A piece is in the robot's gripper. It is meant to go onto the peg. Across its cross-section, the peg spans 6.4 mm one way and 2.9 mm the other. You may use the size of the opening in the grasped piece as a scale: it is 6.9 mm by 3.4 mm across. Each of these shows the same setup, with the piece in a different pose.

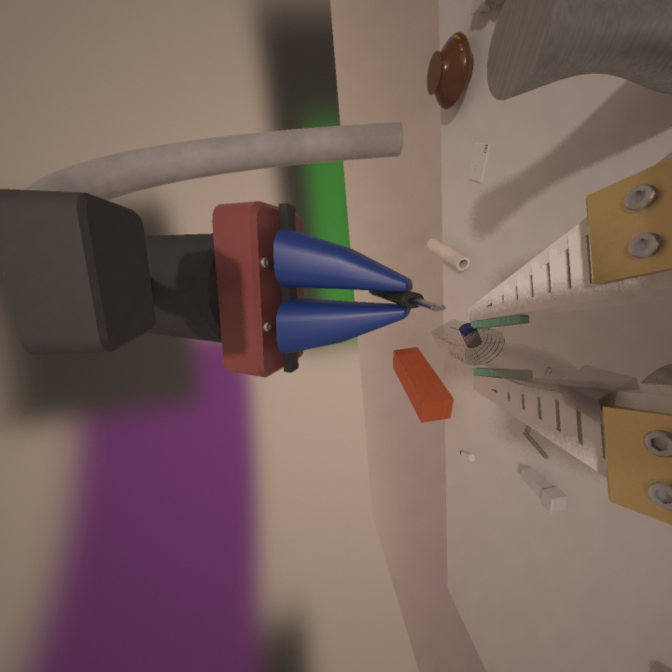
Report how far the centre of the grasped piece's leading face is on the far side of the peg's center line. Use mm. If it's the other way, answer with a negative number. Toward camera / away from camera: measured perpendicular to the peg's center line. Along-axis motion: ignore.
4.8
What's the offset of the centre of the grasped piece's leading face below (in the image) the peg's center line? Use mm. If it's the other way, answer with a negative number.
8.1
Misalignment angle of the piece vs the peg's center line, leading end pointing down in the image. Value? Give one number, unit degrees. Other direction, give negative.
1.1
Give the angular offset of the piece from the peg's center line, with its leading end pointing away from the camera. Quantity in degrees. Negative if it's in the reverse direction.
0.4
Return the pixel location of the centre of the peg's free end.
(439, 308)

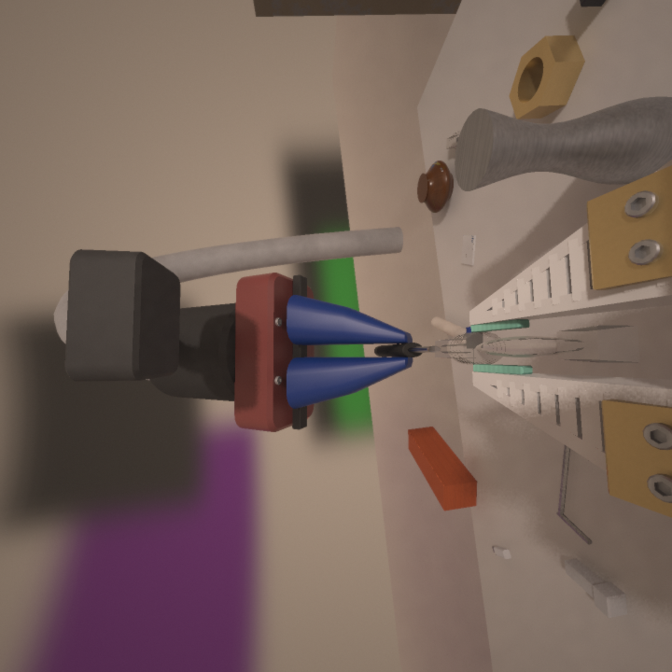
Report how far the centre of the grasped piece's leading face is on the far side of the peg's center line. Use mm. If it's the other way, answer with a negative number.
0.1
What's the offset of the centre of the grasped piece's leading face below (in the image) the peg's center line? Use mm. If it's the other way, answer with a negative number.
0.2
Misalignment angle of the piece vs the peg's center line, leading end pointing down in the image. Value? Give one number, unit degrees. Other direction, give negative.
-0.1
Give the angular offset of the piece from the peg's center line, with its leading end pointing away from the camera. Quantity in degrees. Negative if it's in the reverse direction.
-0.3
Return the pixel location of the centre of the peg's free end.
(434, 349)

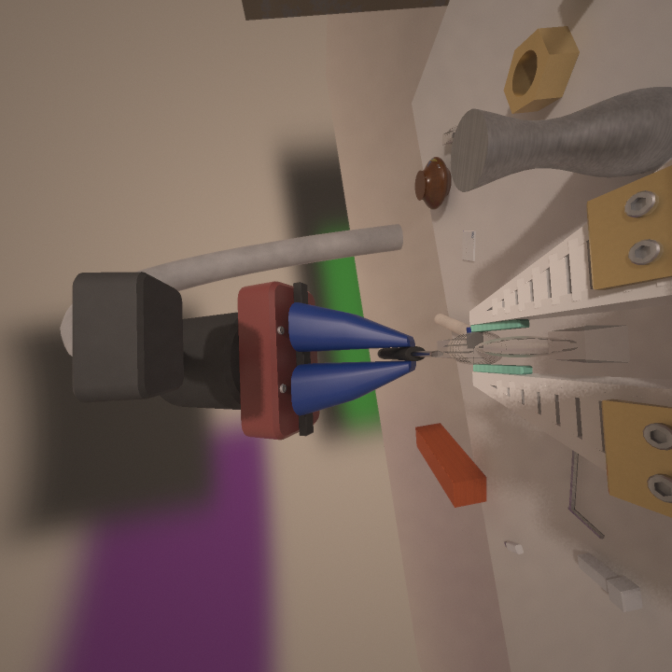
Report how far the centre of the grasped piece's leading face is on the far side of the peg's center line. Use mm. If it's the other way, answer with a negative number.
0.4
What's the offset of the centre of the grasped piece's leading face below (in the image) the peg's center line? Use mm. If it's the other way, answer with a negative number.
-1.9
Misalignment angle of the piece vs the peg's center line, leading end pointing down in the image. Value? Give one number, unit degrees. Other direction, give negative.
0.1
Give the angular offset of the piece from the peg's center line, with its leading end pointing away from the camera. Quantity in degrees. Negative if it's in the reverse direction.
1.8
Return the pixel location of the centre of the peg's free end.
(437, 353)

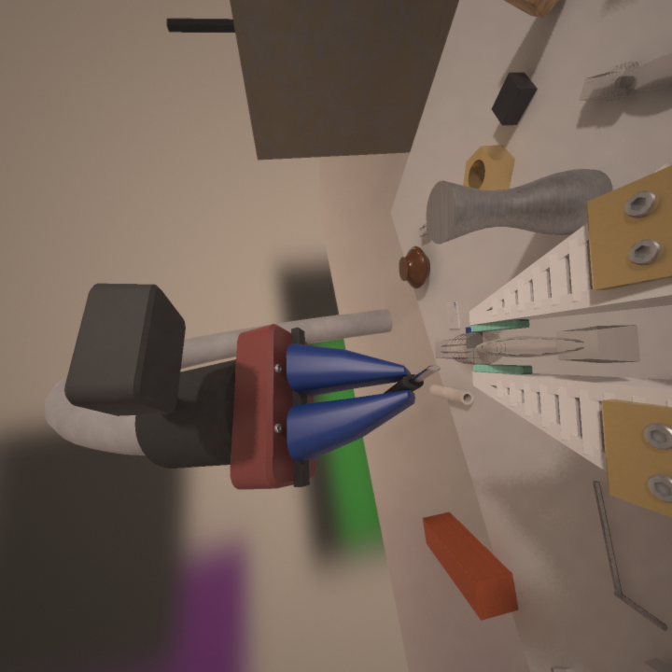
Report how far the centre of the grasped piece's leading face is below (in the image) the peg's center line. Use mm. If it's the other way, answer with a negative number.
-3.4
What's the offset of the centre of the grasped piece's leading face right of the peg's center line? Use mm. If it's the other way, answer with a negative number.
-0.8
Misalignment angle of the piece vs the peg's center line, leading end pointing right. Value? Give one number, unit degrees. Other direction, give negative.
-0.5
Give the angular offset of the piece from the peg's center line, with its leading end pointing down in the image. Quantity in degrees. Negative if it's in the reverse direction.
-18.1
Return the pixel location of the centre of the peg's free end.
(434, 368)

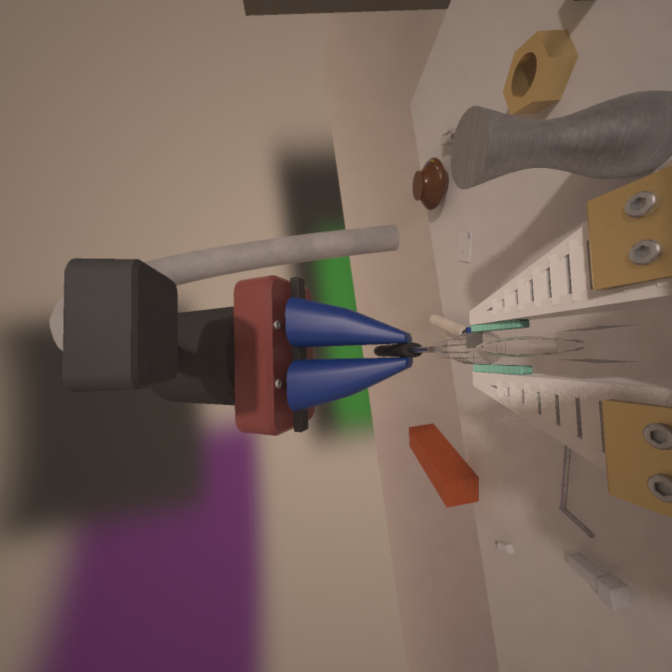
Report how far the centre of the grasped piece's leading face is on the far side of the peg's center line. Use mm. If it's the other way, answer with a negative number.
0.0
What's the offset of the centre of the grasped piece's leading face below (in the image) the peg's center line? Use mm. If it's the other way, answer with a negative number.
0.0
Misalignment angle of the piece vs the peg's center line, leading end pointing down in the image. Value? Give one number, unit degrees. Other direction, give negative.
0.0
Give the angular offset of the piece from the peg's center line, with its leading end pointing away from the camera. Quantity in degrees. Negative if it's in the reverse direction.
0.0
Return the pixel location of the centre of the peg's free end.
(435, 349)

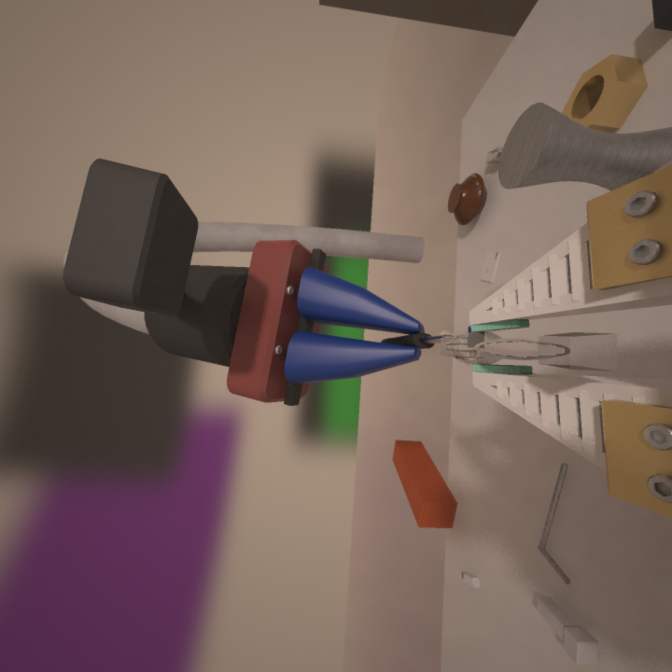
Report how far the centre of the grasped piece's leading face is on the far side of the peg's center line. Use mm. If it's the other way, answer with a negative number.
-0.7
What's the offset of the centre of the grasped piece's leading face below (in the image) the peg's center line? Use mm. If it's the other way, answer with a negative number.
3.7
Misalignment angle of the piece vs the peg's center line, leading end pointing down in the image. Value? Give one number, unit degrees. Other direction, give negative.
-1.4
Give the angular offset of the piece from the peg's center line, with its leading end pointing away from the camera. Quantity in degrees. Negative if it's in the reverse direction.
6.6
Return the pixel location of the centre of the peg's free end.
(450, 338)

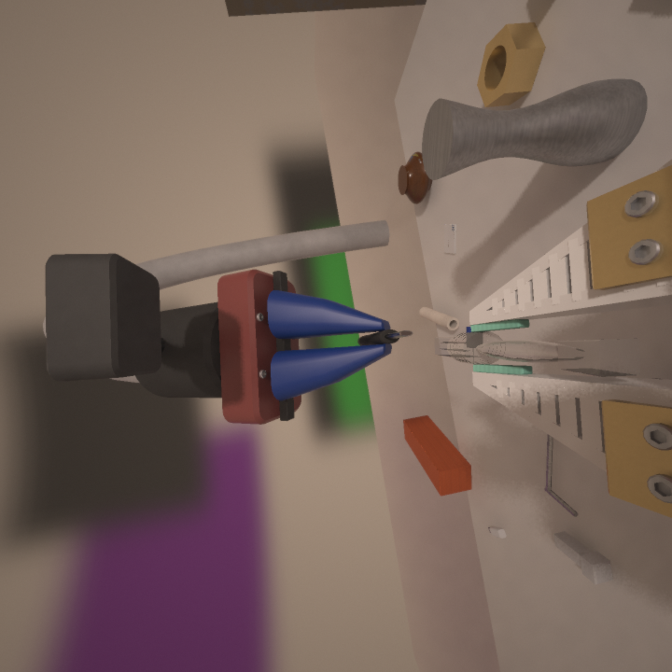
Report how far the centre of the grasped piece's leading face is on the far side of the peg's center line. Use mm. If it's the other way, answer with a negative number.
9.3
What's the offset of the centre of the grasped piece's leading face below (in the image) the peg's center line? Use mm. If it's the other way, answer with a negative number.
7.1
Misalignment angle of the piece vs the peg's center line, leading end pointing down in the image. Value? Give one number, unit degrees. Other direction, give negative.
-3.3
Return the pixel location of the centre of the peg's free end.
(406, 333)

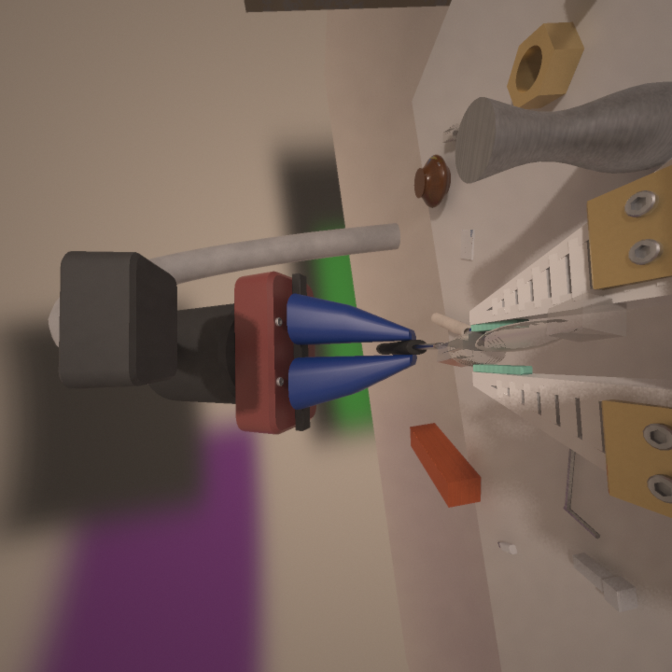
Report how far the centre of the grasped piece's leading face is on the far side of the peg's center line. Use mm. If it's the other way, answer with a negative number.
-0.1
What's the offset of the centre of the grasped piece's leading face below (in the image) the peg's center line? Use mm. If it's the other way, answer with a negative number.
4.3
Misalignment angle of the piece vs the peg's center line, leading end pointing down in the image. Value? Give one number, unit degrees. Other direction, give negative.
7.3
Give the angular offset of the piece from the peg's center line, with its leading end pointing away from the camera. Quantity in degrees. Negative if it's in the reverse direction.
2.6
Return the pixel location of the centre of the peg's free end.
(440, 345)
